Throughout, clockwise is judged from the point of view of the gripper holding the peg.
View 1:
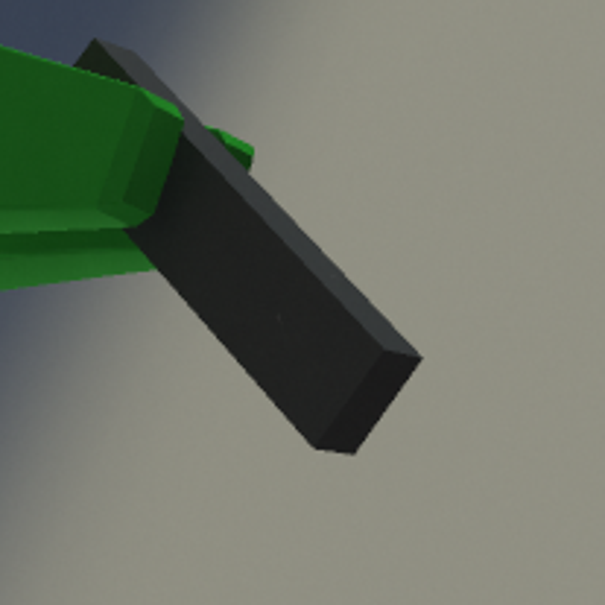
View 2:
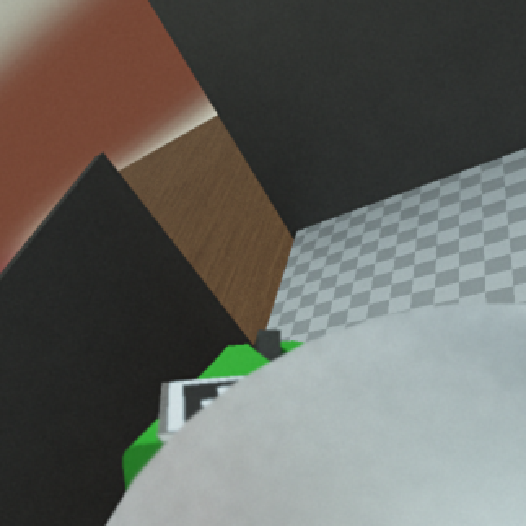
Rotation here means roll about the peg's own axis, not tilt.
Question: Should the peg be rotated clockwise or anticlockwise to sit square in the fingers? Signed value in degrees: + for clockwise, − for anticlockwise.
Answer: -7
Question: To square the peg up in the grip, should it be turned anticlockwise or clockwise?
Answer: anticlockwise
